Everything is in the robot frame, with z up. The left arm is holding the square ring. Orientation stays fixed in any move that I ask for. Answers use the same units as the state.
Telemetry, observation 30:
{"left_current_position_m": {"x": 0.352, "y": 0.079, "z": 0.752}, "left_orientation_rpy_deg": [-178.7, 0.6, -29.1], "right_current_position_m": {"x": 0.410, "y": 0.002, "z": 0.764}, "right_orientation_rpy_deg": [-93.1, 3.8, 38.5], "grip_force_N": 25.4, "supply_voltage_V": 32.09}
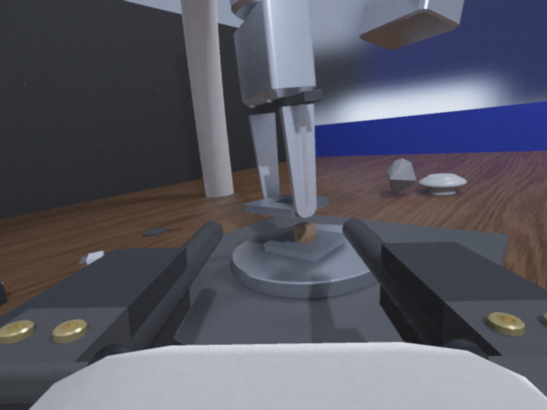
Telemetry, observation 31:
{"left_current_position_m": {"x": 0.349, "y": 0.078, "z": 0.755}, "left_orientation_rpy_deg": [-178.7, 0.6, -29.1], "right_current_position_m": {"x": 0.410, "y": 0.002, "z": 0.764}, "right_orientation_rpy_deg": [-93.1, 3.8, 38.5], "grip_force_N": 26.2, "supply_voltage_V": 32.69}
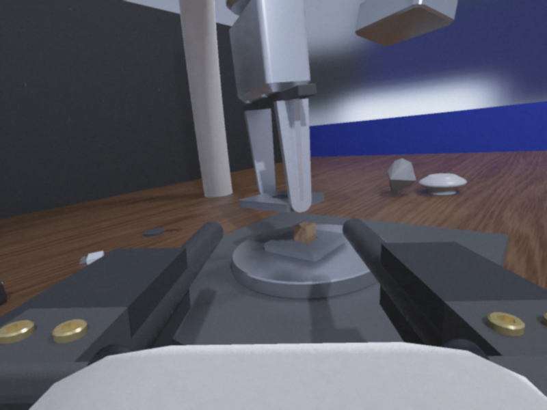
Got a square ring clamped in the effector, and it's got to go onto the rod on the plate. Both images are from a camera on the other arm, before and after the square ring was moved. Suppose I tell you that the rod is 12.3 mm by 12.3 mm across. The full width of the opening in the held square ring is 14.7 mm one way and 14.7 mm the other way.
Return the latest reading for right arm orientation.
[-93.1, 3.8, 38.5]
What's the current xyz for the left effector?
{"x": 0.349, "y": 0.078, "z": 0.755}
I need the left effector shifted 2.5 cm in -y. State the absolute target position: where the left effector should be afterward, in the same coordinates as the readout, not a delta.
{"x": 0.349, "y": 0.053, "z": 0.755}
